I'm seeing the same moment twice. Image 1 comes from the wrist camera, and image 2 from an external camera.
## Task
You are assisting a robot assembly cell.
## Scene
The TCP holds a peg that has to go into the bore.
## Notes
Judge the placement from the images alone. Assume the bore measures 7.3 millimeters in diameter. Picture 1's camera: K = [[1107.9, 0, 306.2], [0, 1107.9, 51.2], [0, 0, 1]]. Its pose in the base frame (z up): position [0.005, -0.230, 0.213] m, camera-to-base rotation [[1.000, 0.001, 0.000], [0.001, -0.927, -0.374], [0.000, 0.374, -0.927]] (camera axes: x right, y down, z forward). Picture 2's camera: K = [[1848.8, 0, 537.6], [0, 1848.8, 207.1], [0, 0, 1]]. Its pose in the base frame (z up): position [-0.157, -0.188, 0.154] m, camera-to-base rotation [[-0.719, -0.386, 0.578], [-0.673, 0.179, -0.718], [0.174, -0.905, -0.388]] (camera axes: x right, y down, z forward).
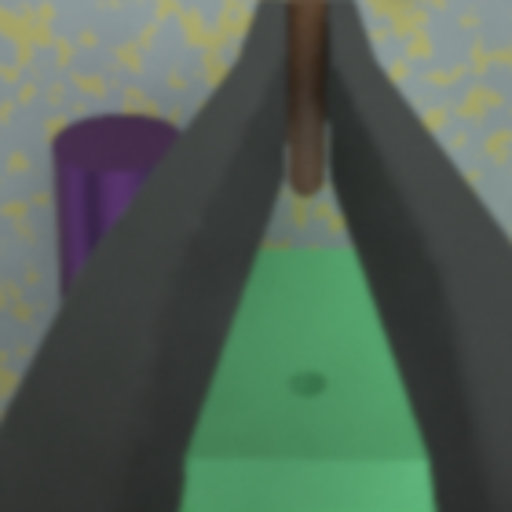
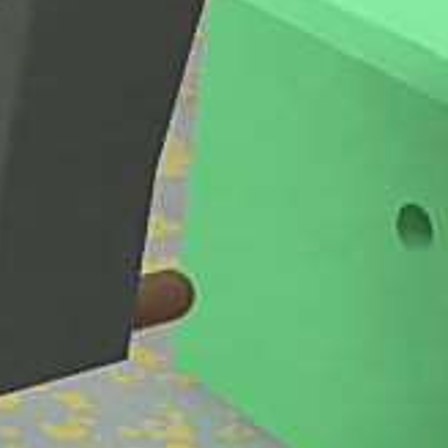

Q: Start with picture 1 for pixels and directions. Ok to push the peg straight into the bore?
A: Yes. It's lined up and straight, so guide it straight in.
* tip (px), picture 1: x=306, y=194
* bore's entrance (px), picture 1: x=307, y=383
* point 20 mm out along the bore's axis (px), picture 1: x=307, y=291
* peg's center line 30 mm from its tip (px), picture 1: x=306, y=30
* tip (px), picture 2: x=189, y=289
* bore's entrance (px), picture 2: x=414, y=228
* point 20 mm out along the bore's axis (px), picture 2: x=306, y=256
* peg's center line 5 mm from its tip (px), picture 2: x=156, y=298
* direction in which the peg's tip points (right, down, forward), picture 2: [0.67, -0.18, 0.72]
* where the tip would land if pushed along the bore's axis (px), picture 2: x=415, y=230
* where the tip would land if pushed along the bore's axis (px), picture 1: x=306, y=382
